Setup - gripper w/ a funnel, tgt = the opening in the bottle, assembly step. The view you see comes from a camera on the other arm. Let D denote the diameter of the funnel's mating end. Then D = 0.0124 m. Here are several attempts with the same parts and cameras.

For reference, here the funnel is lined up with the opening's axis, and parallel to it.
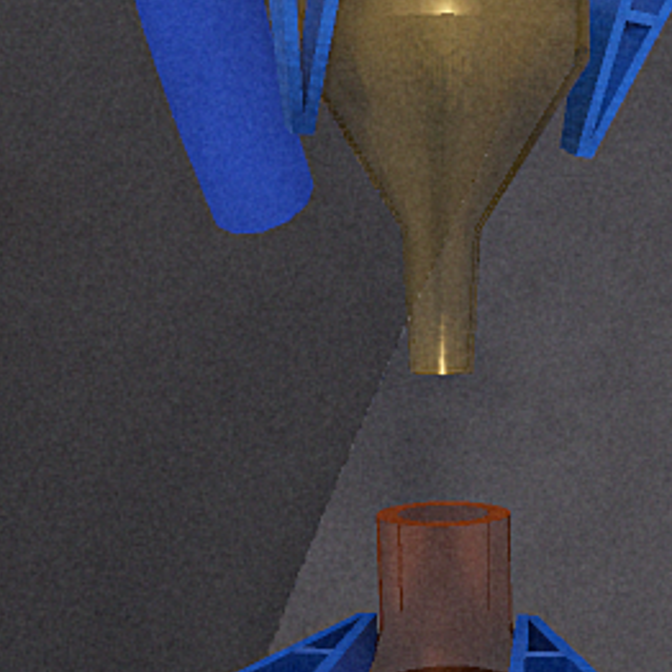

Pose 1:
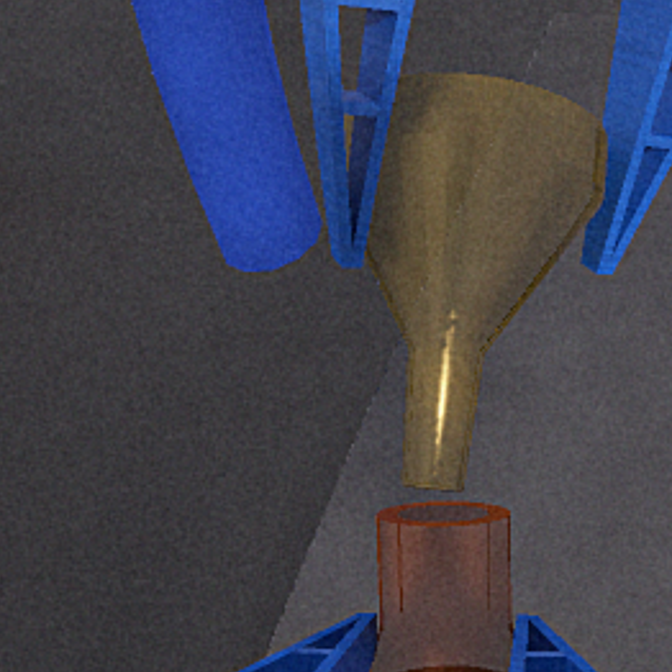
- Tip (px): (432, 489)
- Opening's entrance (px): (443, 513)

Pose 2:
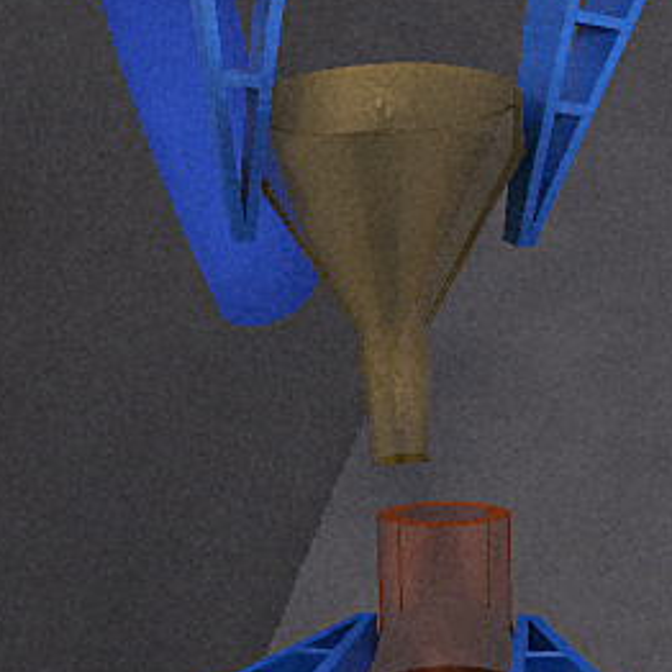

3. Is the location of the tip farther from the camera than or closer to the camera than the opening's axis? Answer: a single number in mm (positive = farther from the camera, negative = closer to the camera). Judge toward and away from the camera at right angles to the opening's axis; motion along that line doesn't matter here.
8.1
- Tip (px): (401, 461)
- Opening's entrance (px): (443, 513)

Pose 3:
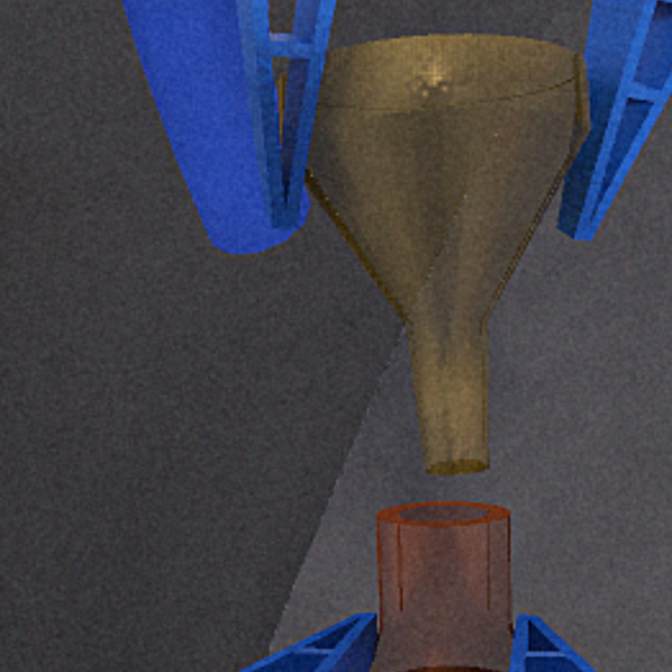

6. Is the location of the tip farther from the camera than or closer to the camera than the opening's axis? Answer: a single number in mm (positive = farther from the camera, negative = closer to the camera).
-5.3
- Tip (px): (457, 469)
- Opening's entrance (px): (443, 513)

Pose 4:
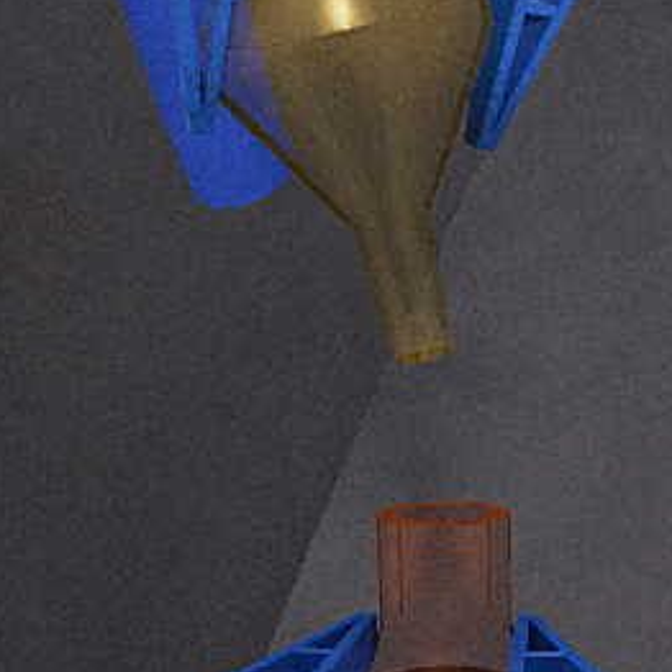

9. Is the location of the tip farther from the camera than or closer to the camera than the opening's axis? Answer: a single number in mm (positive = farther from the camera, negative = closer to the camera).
6.6
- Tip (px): (425, 357)
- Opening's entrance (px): (443, 513)

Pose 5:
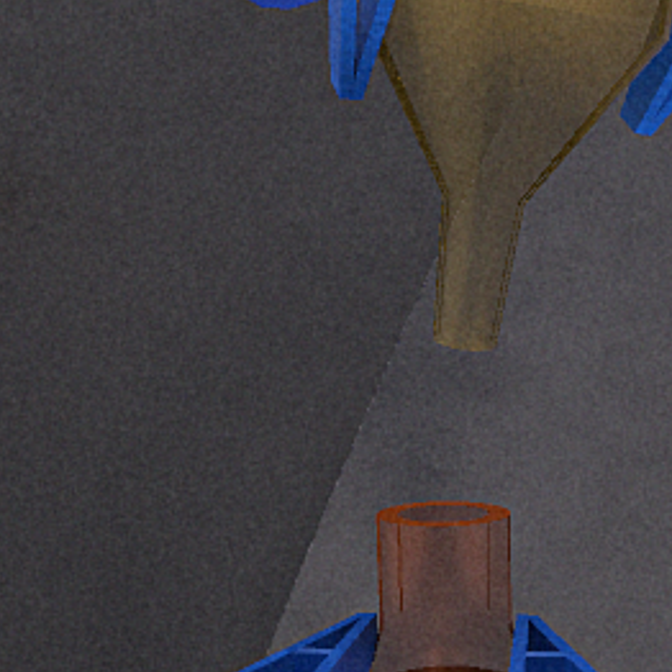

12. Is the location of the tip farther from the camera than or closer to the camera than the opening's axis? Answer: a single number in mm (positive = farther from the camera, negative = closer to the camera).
-1.3
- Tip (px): (464, 341)
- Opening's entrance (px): (443, 513)

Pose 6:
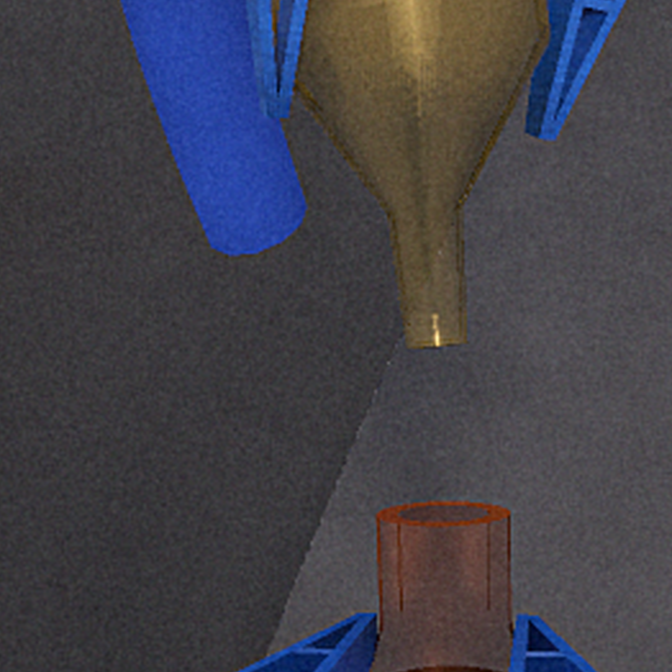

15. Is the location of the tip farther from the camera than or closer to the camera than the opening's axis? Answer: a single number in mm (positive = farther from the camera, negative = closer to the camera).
5.5
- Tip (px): (437, 346)
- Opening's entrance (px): (443, 513)

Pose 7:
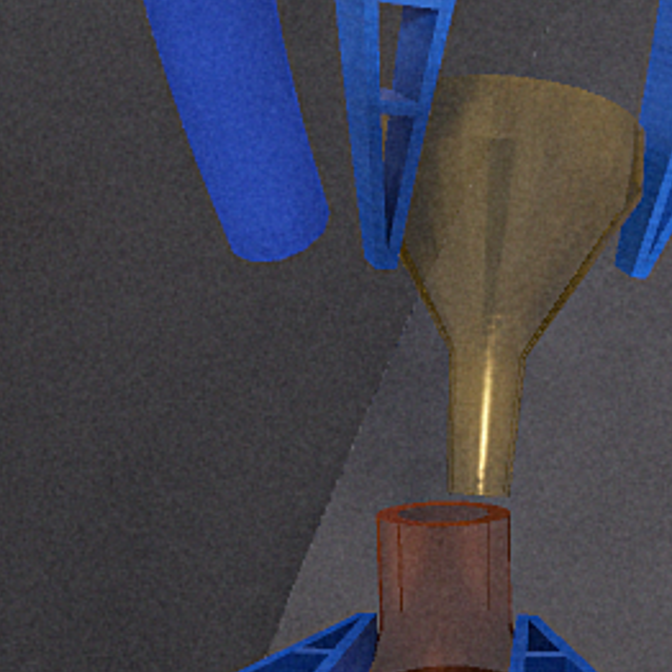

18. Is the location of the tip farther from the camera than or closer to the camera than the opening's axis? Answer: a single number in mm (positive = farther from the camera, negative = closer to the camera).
-1.0
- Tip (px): (478, 494)
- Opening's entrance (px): (443, 513)
